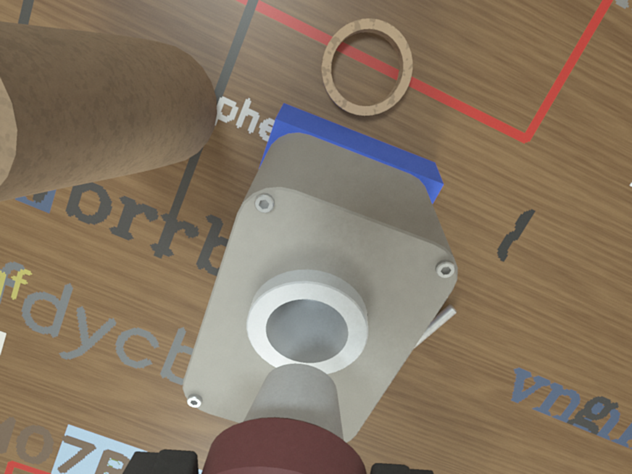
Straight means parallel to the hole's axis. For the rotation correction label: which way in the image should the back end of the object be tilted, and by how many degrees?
Right, 3°
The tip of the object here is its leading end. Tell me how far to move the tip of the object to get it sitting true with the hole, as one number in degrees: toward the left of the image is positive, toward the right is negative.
3°
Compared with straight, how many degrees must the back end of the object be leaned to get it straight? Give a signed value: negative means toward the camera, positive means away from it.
-2°
